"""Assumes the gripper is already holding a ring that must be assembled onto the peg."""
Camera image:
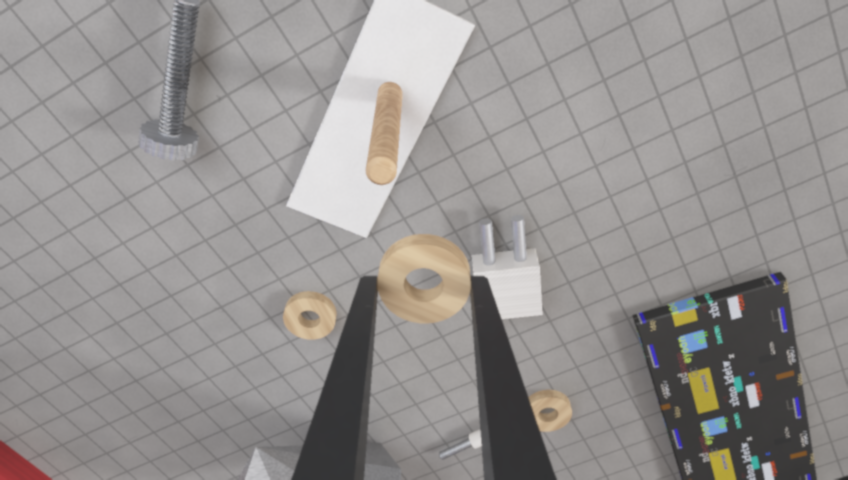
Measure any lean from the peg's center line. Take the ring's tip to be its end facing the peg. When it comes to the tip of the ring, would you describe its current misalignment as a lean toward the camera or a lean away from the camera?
Away

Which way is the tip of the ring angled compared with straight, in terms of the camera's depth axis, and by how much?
Away from the camera, 3°

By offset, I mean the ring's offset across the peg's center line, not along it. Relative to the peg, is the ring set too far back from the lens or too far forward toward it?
Too far back from the lens, 8.4 mm.

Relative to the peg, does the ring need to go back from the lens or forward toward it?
Forward toward the lens, 8.4 mm.

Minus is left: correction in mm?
-12.2 mm

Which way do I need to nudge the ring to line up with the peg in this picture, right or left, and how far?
Left, 12.2 mm

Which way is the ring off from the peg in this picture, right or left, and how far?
Right, 12.2 mm
